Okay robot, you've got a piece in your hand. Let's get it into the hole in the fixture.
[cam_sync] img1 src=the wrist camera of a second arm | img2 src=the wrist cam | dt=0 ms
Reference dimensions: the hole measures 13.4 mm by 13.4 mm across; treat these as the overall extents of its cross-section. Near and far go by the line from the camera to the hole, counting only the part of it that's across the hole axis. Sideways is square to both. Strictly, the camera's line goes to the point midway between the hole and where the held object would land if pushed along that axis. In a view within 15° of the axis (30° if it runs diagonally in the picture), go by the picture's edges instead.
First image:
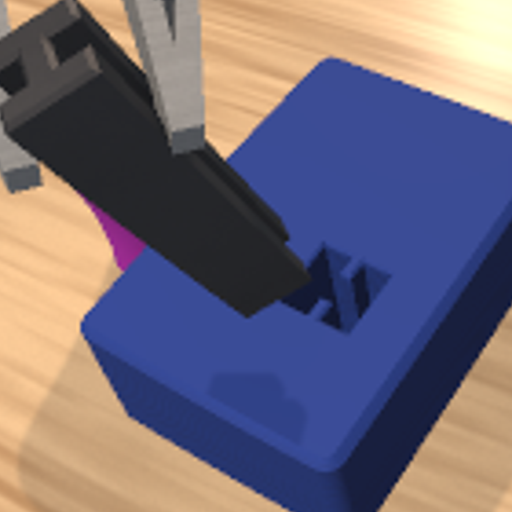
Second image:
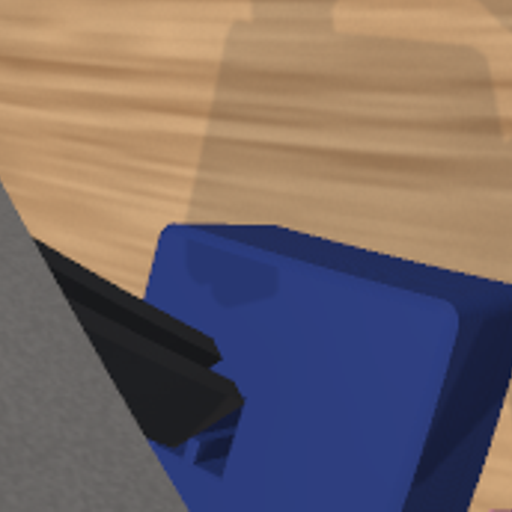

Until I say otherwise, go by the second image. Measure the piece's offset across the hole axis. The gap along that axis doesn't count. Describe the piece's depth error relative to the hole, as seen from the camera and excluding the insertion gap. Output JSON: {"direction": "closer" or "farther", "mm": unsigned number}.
{"direction": "closer", "mm": 9.4}
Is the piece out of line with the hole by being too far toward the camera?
Yes
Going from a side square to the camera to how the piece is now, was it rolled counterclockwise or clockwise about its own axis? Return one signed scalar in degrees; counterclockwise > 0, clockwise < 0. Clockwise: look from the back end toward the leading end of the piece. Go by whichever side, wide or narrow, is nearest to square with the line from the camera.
-35
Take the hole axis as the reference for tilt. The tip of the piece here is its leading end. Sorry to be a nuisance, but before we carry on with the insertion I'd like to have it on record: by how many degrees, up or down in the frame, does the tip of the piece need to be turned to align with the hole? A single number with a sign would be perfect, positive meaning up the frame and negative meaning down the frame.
+18°
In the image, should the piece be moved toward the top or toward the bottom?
Bottom
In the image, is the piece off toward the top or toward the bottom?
Top
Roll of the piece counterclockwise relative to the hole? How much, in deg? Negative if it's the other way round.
-34
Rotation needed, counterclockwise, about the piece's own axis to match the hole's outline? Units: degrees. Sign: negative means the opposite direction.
34
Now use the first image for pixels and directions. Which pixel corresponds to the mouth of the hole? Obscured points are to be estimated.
[335, 286]
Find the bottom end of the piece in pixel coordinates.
[265, 269]
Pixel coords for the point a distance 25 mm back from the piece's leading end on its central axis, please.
[199, 210]
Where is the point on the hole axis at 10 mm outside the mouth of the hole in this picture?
[328, 248]
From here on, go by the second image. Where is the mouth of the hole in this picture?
[196, 423]
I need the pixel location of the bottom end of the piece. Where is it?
[196, 394]
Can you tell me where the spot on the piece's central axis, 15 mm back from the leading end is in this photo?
[136, 367]
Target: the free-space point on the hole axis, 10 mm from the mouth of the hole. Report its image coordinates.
[152, 431]
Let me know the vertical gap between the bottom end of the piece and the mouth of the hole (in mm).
10.6
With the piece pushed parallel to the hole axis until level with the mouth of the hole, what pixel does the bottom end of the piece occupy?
[242, 386]
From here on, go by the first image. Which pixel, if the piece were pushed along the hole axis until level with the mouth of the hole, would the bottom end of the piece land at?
[277, 309]
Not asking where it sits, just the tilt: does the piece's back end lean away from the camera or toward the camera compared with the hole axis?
Toward
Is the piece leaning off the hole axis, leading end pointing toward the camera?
No
